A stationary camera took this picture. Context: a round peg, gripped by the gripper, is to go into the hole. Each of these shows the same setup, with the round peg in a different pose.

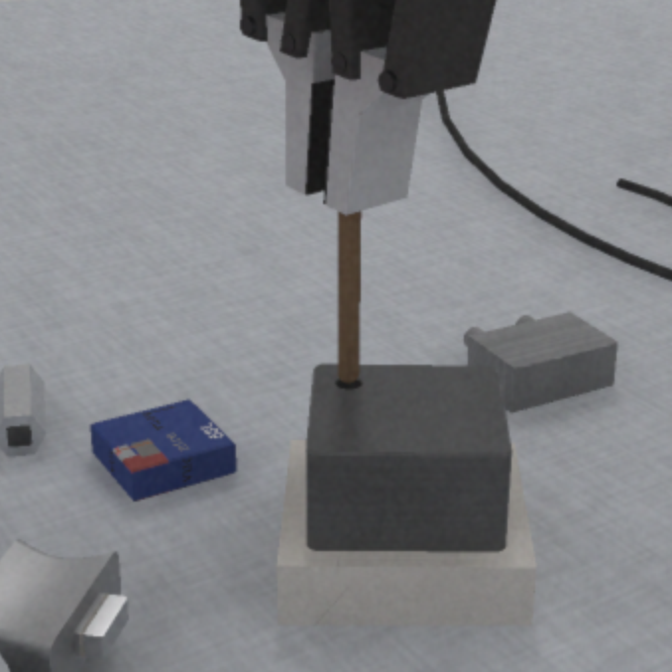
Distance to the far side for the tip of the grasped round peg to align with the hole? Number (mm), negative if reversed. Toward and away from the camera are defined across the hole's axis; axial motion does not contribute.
-0.2
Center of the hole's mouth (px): (348,382)
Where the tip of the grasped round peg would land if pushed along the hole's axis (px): (348,382)
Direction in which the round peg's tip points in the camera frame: [-0.04, 0.91, 0.42]

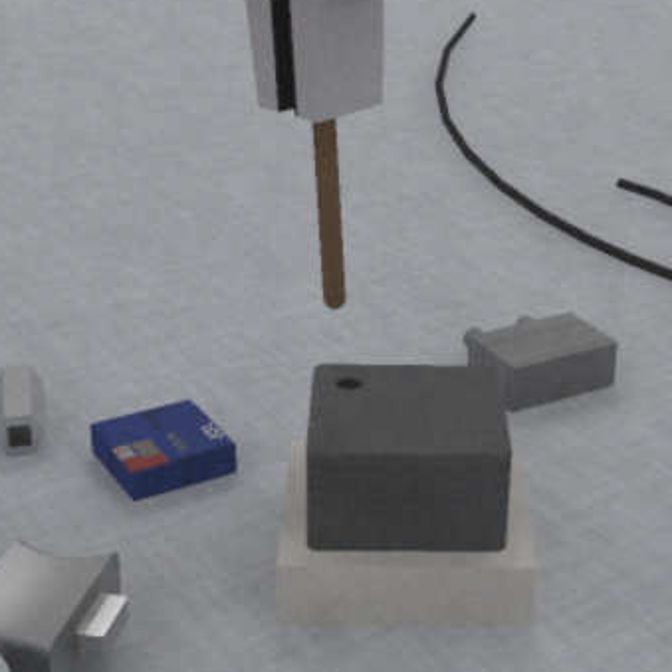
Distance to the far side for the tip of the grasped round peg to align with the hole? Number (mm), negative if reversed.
2.5
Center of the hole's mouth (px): (348,382)
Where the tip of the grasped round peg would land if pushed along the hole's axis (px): (334,387)
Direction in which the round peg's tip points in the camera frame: [0.02, 0.91, 0.40]

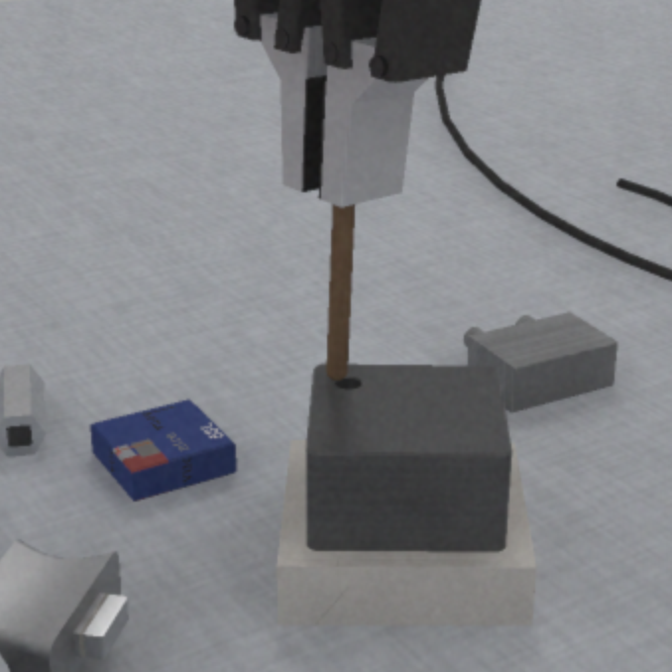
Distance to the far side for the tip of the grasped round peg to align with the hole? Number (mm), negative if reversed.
-1.3
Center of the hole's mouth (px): (348,382)
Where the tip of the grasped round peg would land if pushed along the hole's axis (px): (336,380)
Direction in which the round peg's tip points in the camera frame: [-0.07, 0.92, 0.39]

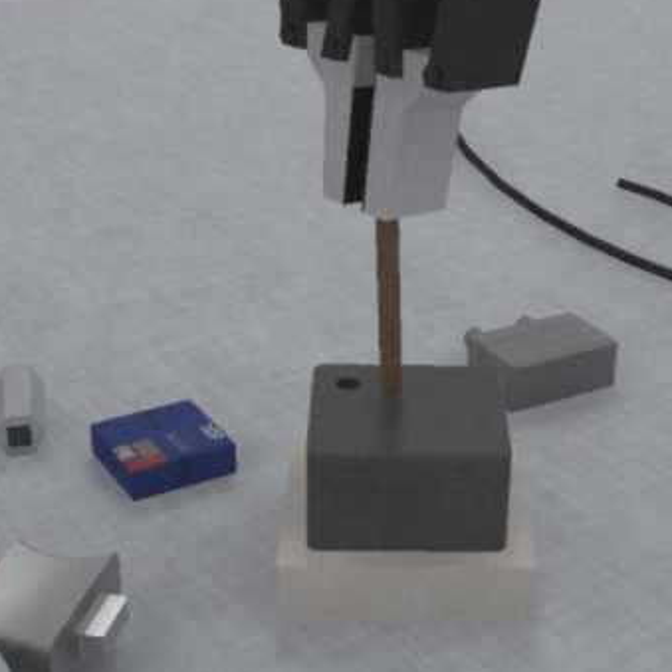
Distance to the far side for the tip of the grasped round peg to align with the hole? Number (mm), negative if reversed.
6.3
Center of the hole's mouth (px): (348,382)
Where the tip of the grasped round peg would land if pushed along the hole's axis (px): (391,394)
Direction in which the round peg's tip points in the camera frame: [0.00, 0.90, 0.43]

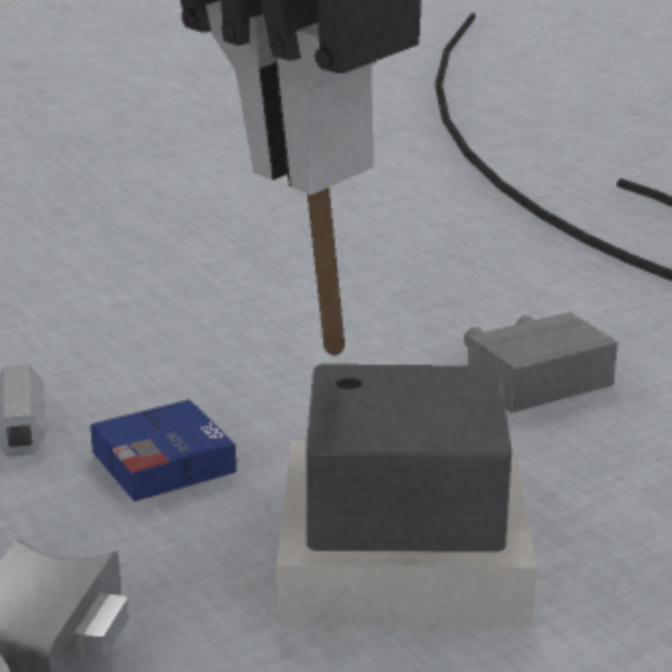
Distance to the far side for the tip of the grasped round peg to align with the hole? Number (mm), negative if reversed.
-4.1
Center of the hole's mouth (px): (348,382)
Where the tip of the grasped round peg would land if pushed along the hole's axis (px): (335,375)
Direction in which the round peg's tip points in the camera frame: [0.05, 0.87, 0.49]

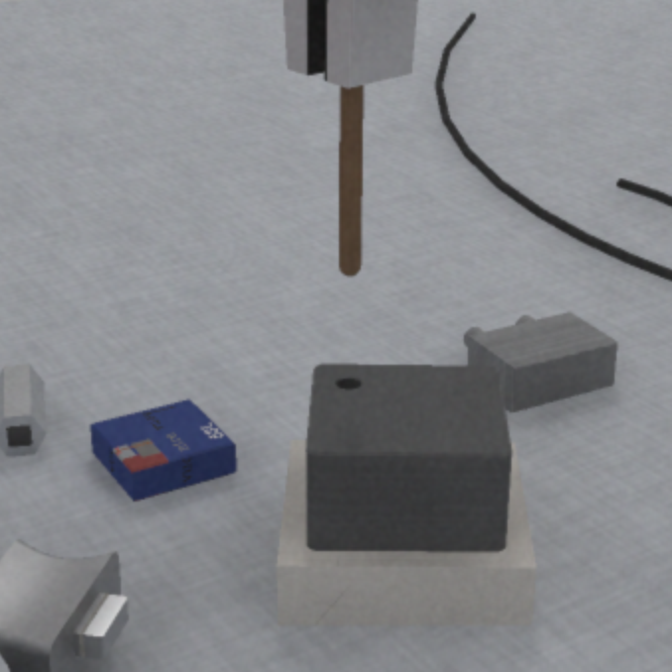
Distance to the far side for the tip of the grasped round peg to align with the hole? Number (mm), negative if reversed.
0.0
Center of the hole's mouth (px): (348,382)
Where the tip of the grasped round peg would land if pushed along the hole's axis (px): (348,382)
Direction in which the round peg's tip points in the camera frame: [-0.04, 0.91, 0.42]

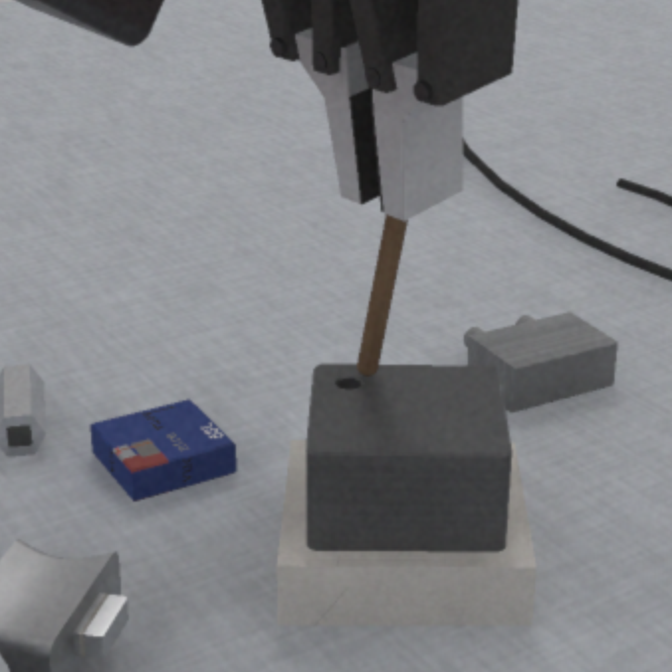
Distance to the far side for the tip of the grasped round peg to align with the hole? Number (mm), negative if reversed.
-4.2
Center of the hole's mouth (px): (348,382)
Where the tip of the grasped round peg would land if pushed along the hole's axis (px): (365,375)
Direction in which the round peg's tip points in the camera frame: [-0.20, 0.88, 0.44]

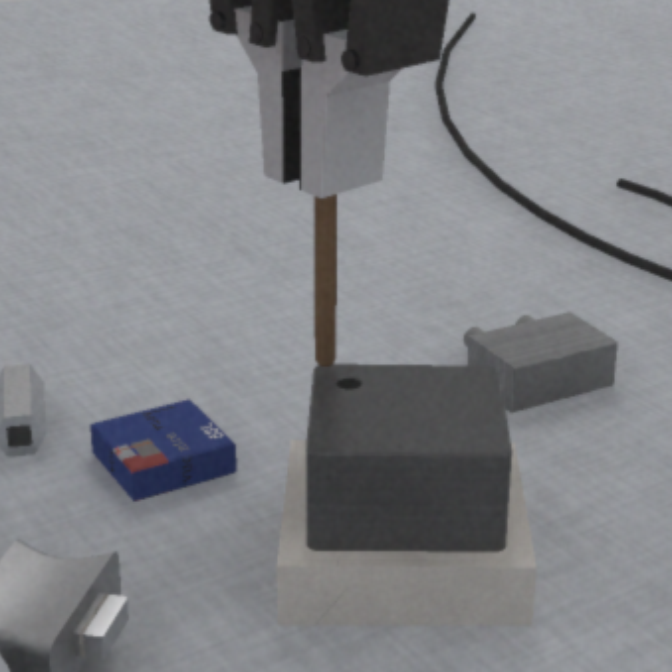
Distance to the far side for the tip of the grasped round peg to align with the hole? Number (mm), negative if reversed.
-7.4
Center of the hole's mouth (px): (348,382)
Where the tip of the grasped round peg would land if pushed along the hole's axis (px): (325,369)
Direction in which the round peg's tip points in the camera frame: [-0.04, 0.91, 0.42]
